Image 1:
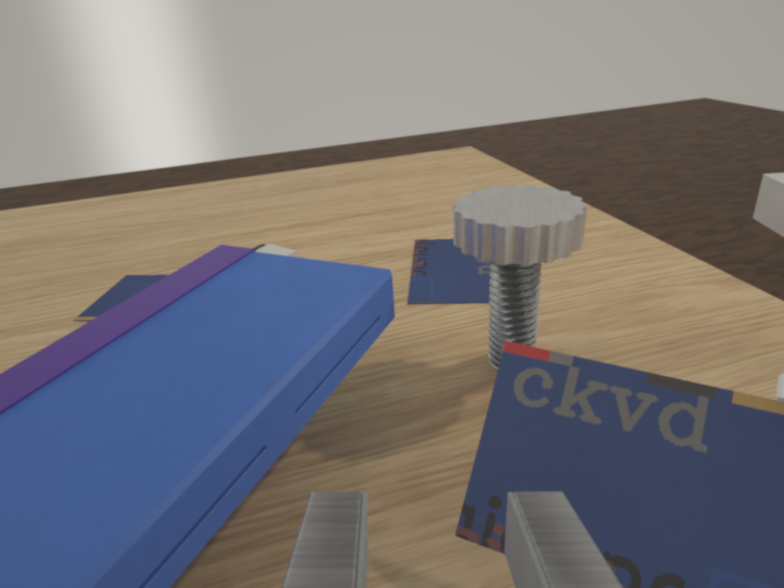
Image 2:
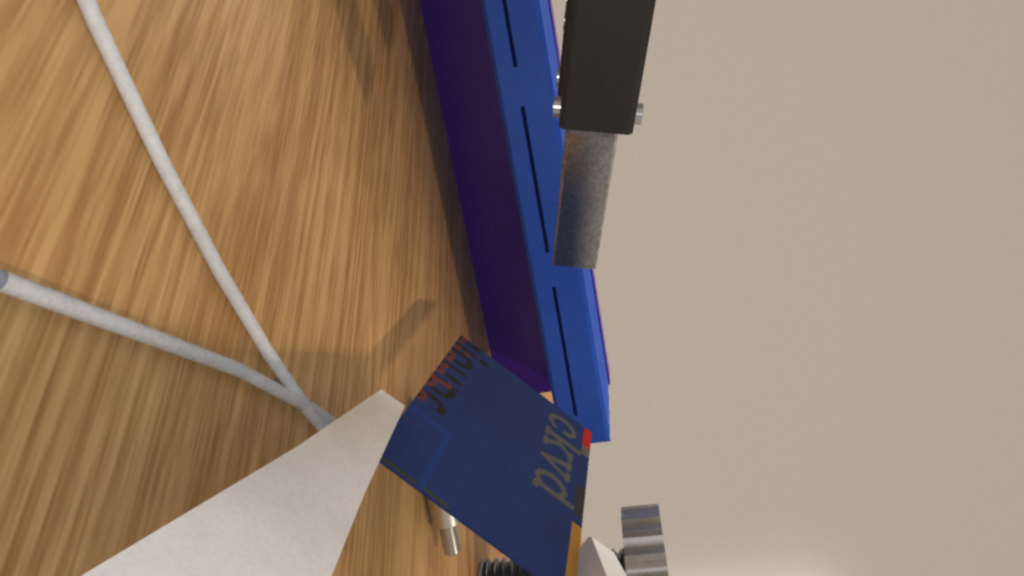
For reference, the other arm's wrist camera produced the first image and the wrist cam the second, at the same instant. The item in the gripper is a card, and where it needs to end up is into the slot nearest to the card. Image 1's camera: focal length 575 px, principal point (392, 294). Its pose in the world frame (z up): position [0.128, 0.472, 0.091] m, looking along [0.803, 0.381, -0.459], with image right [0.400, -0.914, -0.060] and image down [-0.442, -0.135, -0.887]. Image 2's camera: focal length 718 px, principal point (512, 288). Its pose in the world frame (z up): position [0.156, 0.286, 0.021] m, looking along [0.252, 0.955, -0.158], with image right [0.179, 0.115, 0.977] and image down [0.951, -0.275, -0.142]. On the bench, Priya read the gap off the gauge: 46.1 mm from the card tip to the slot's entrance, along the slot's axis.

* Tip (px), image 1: (481, 434)
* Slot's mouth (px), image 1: (343, 359)
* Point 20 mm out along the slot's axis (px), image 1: (403, 371)
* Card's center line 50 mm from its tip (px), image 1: (682, 493)
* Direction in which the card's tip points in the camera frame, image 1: [-0.90, -0.18, 0.40]
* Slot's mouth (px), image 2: (564, 353)
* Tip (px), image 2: (525, 384)
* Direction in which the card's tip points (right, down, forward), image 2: [0.15, -0.24, 0.96]
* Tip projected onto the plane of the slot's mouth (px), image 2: (537, 337)
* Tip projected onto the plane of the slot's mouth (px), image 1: (333, 399)
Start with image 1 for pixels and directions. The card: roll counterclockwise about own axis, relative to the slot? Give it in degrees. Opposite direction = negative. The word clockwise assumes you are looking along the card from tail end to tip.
44
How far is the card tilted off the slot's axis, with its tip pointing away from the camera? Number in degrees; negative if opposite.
1
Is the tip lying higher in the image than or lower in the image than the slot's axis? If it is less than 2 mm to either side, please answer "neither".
Lower
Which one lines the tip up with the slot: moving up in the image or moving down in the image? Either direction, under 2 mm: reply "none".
Up
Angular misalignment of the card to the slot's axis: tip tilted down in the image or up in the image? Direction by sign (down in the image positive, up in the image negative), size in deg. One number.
-3
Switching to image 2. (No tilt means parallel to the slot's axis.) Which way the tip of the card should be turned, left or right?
It should be turned to the left.
